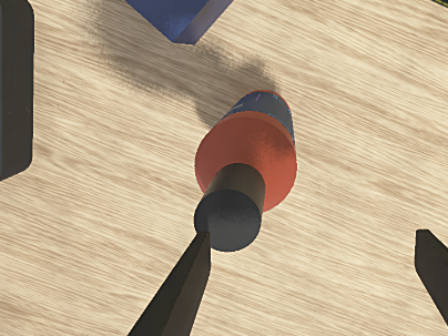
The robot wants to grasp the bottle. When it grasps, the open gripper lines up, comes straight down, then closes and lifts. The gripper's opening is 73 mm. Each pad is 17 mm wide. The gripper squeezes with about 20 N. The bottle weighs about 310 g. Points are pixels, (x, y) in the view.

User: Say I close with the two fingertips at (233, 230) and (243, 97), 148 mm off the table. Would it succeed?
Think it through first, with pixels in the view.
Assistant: Way in: clear.
The fingers overlap it by 31 mm from their tips.
Width at the pads: 33 mm
Once gripped, the pads press on it about 20° from head-on.
Weight: about 310 g
Center of mass: (255, 140), 2 mm horizontally from the middle of where it's gripped
The pads can hold that.
Answer: Yes
